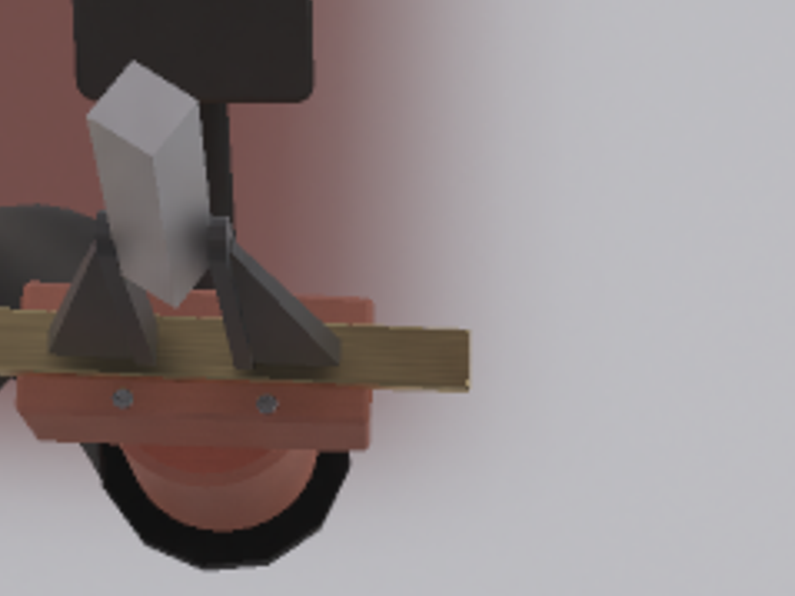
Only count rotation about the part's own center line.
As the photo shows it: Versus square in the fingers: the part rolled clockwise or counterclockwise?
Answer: Clockwise
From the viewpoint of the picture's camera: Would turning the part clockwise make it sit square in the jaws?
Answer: No
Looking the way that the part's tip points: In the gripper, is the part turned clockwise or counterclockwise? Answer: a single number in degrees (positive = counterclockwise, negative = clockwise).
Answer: 32
